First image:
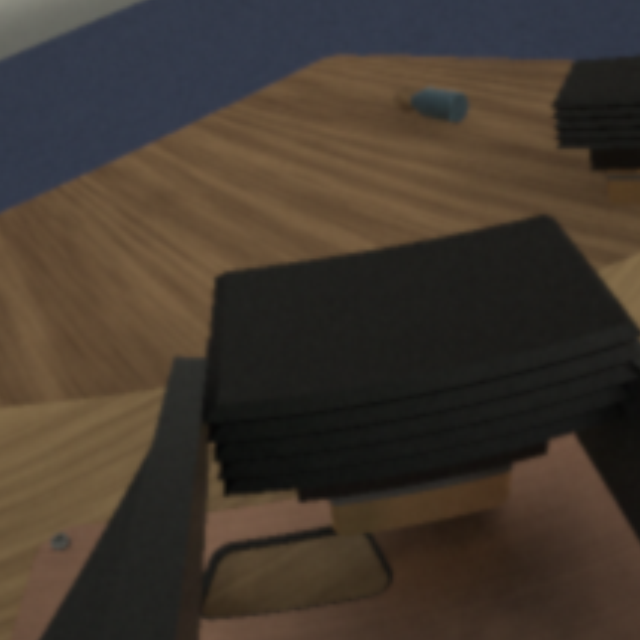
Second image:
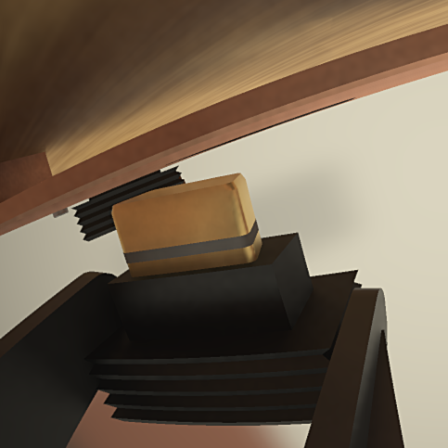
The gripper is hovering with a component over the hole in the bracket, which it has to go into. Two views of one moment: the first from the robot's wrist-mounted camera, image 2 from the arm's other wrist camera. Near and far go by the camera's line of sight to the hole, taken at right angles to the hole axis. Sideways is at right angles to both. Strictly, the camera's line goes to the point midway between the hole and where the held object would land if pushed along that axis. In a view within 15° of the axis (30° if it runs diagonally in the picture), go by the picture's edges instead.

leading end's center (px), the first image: (417, 496)
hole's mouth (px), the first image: (290, 570)
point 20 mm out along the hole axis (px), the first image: (259, 508)
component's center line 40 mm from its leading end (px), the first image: (409, 324)
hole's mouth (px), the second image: (264, 129)
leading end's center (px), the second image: (180, 188)
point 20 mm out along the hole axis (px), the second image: (304, 242)
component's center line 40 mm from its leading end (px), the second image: (239, 367)
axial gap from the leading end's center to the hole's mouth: 5.0 mm
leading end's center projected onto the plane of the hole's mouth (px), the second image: (172, 163)
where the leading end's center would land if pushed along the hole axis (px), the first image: (421, 511)
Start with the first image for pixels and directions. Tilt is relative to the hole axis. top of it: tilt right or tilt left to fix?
left
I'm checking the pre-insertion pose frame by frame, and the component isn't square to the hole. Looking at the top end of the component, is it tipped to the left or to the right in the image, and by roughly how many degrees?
To the right, about 7°
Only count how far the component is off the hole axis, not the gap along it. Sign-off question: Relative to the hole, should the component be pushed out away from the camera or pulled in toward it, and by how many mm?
In toward the camera, 3.0 mm
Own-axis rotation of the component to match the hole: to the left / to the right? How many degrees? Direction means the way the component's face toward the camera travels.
0°
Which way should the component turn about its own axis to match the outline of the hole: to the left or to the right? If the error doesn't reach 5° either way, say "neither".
neither
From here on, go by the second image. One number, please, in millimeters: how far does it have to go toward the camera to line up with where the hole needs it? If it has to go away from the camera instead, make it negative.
+17.0 mm
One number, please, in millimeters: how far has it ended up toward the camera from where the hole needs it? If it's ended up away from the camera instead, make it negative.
-17.0 mm
